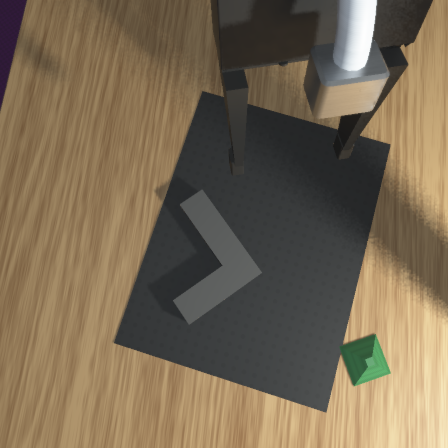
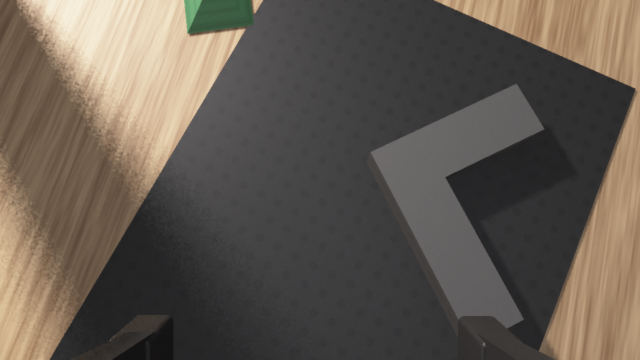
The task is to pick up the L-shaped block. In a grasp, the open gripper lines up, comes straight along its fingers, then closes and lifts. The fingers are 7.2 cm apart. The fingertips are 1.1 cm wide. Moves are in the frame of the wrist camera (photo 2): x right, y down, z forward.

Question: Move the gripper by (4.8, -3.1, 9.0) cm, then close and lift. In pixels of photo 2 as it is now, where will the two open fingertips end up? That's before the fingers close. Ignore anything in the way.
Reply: (343, 201) and (499, 202)

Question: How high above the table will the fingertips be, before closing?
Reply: 2.7 cm

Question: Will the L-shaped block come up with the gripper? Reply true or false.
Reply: false
